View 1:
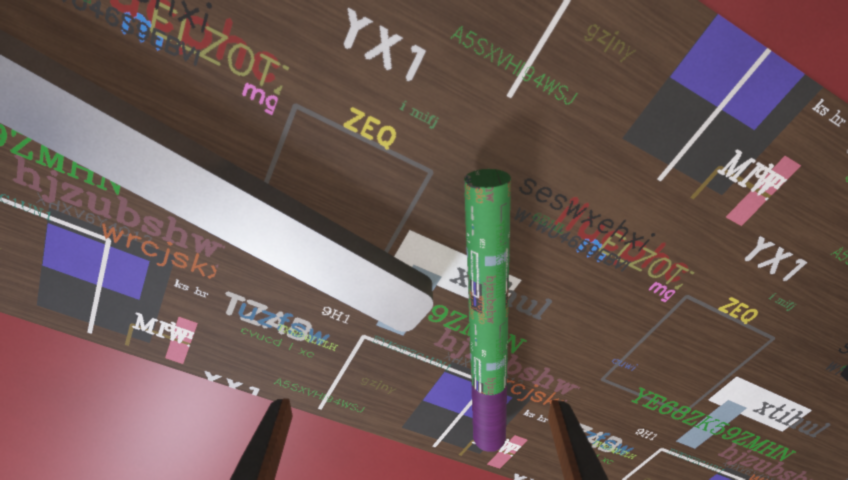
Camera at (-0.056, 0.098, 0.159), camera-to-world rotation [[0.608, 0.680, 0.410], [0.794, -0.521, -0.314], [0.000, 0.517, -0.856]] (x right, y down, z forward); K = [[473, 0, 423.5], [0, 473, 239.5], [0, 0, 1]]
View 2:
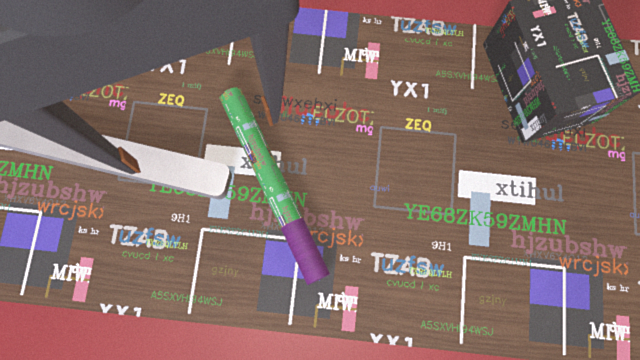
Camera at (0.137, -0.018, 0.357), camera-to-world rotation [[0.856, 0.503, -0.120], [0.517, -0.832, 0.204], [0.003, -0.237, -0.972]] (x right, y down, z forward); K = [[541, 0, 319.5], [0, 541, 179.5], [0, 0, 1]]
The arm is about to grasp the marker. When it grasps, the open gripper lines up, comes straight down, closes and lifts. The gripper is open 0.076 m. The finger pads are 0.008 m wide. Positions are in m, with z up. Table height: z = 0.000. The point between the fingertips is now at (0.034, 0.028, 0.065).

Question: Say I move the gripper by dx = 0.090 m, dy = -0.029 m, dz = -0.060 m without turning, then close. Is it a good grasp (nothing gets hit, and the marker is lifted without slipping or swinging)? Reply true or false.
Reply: true

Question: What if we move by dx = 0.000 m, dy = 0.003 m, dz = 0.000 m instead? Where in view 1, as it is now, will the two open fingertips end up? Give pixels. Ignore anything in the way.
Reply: (298, 402) and (558, 403)

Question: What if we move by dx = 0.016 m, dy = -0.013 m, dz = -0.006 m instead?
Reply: (301, 434) and (533, 435)

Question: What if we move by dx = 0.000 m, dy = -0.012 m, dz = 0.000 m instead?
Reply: (263, 422) and (514, 424)

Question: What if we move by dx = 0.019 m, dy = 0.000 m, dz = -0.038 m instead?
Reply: (351, 351) and (551, 352)

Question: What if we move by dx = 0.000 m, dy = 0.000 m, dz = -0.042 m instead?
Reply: (318, 314) and (523, 316)
